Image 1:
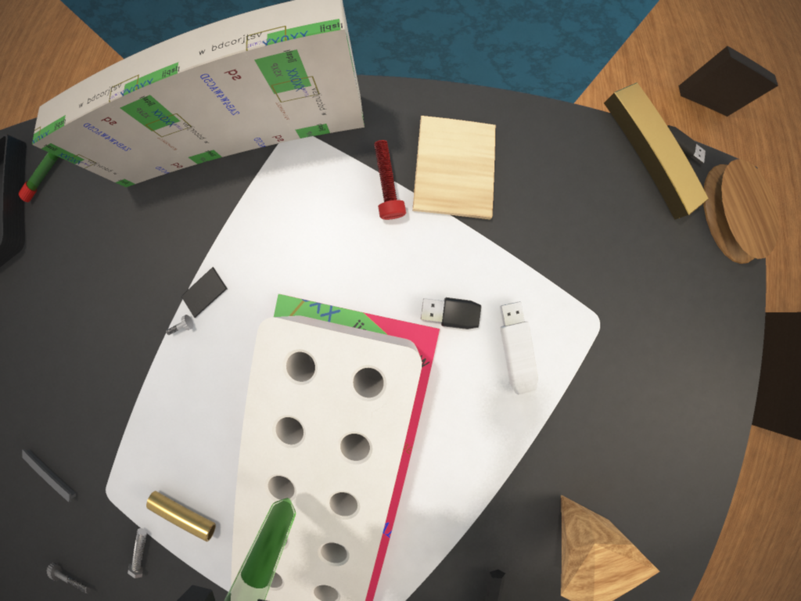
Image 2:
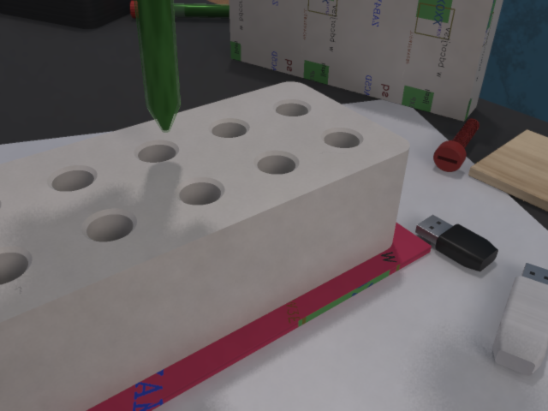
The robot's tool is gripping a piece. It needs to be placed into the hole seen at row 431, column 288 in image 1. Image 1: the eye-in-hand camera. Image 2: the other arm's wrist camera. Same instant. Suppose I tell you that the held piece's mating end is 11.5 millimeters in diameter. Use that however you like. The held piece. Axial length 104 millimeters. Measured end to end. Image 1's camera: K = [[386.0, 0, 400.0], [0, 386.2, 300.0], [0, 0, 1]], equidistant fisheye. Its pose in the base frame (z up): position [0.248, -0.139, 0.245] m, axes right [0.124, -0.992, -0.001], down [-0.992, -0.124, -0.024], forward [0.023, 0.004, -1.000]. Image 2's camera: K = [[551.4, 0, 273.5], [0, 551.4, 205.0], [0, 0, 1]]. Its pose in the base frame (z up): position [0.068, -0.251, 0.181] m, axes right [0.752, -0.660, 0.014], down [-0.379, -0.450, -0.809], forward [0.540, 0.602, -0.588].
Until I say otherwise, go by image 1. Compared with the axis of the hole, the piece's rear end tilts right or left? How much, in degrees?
Right, 4°

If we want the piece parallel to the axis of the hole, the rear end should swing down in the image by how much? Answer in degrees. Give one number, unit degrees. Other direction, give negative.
-1

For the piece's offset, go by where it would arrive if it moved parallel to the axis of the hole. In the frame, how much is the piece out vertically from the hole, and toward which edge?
31 mm, toward the bottom edge
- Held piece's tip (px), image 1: (287, 500)
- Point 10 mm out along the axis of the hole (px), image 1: (282, 438)
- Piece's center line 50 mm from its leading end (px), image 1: (260, 565)
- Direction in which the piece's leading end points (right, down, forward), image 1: [-0.06, 0.00, 1.00]
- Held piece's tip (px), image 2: (165, 130)
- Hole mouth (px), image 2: (229, 127)
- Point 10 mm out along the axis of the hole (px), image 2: (228, 104)
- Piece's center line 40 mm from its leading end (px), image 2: (155, 17)
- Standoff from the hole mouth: 11 mm
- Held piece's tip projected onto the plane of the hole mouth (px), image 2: (168, 157)
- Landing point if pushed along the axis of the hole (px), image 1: (293, 490)
